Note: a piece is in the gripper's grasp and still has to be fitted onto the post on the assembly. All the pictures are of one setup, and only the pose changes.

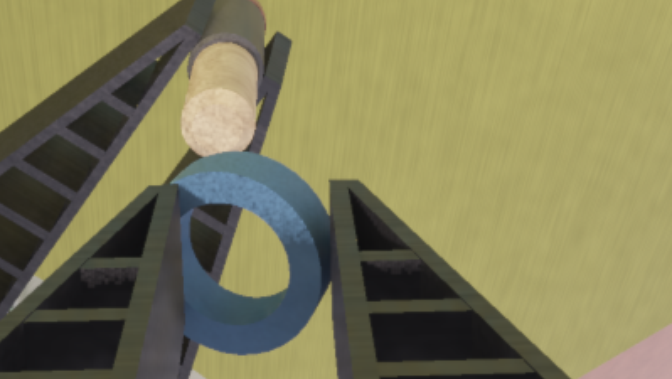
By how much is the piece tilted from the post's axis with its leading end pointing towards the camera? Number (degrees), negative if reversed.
+2
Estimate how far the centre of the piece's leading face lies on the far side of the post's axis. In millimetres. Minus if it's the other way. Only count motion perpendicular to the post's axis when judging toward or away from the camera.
+2.5
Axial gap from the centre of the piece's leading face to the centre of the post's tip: 28.1 mm

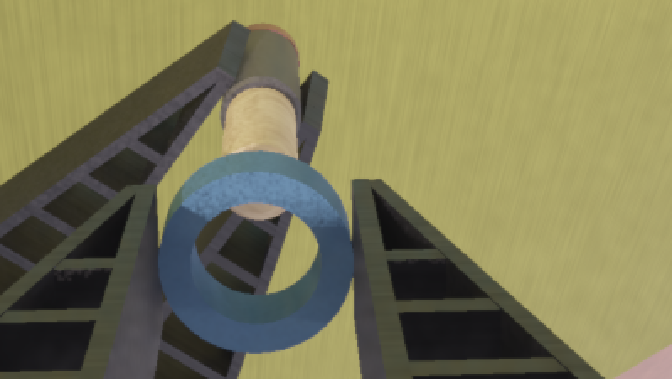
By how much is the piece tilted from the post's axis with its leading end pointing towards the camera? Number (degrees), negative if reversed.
0
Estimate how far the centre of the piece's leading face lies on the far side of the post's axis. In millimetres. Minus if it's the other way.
0.0
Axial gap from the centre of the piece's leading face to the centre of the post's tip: 14.4 mm

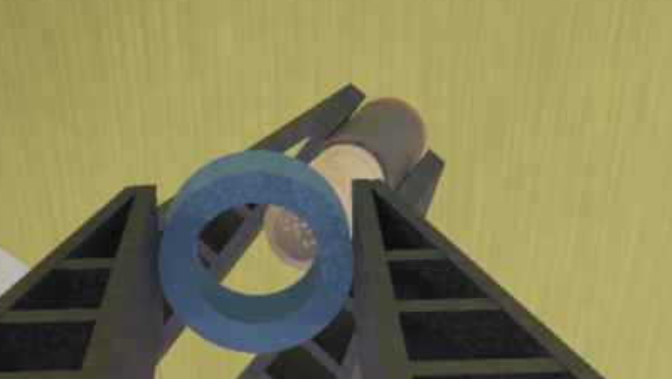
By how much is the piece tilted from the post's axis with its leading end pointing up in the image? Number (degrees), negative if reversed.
+9
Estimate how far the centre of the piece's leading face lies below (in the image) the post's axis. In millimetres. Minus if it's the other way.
-0.3
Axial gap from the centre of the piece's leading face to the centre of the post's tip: 4.4 mm

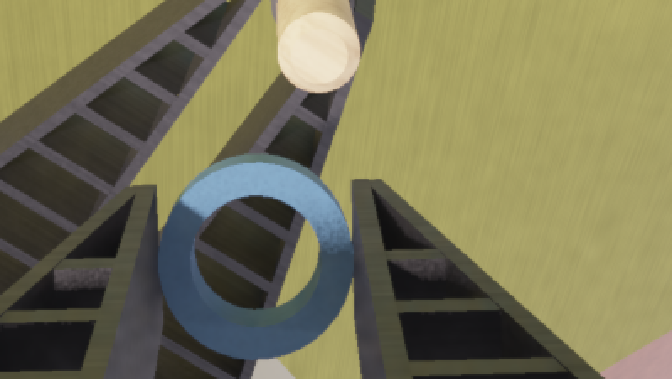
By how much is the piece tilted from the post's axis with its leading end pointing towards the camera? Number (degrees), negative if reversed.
-13
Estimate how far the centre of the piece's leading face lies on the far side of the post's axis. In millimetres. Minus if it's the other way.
+18.2
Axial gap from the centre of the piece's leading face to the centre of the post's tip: 14.2 mm

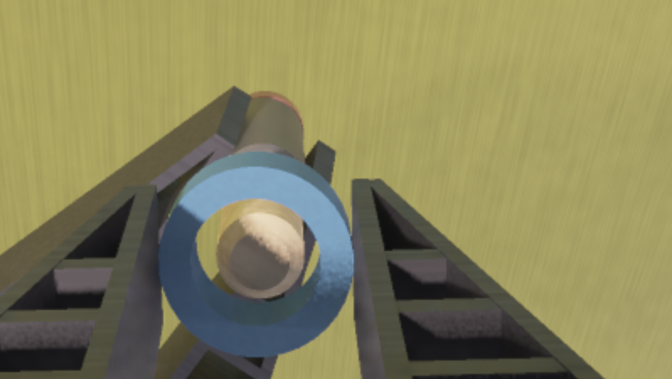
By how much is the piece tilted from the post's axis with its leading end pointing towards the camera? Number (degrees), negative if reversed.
-2
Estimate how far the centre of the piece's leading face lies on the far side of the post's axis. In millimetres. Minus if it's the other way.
-2.6
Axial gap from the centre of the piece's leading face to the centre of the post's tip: 0.6 mm

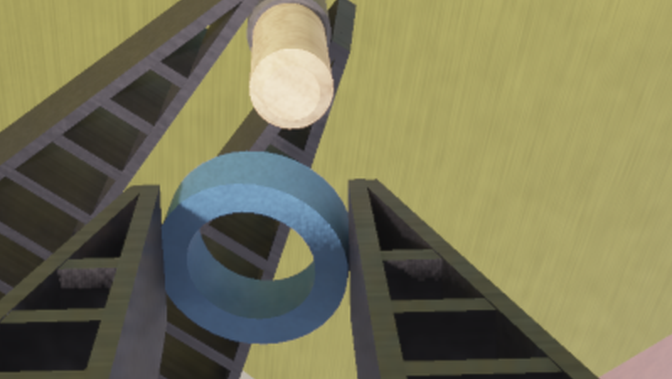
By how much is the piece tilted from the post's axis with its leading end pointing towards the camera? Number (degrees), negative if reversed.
+12
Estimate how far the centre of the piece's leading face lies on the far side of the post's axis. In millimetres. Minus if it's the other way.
+12.4
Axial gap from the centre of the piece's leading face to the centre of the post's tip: 11.9 mm

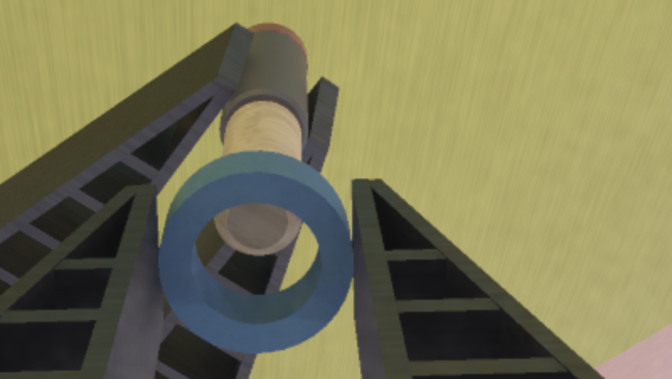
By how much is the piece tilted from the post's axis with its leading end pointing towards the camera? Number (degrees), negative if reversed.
-2
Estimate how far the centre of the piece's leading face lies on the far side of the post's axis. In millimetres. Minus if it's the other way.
+1.7
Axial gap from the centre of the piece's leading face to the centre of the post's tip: 0.6 mm

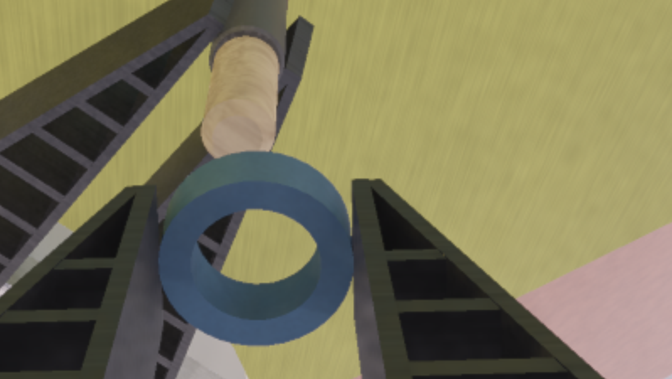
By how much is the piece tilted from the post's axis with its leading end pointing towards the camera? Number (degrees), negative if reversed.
+2
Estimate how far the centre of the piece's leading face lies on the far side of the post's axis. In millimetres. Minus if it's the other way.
-3.3
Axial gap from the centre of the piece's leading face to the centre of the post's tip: 28.6 mm
